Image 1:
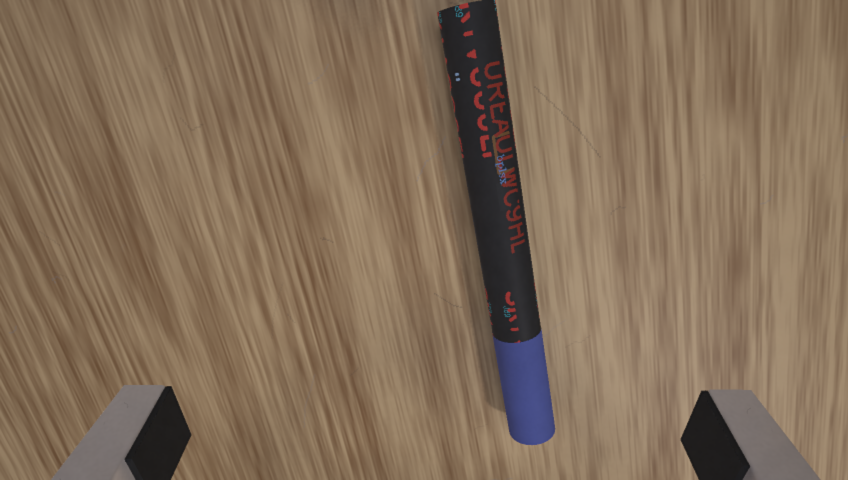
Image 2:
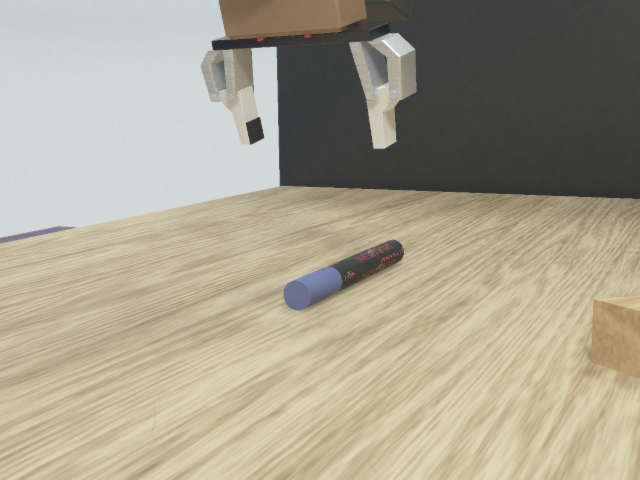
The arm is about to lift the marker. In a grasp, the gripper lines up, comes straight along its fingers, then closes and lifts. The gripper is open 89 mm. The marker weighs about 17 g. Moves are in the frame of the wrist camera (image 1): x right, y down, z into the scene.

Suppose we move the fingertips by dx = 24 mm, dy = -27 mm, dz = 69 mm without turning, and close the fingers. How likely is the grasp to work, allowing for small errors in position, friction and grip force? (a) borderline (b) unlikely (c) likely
c

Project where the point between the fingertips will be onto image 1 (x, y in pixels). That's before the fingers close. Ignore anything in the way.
(505, 249)

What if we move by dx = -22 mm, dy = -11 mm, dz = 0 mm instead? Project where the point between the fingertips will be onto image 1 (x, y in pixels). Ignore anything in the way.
(309, 352)

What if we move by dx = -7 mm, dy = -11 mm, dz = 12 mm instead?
(397, 337)

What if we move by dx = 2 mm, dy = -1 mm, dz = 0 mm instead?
(445, 405)

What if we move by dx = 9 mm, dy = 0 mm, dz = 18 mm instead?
(475, 383)

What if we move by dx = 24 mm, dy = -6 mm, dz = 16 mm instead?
(549, 359)

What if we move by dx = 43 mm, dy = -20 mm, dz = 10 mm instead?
(653, 295)
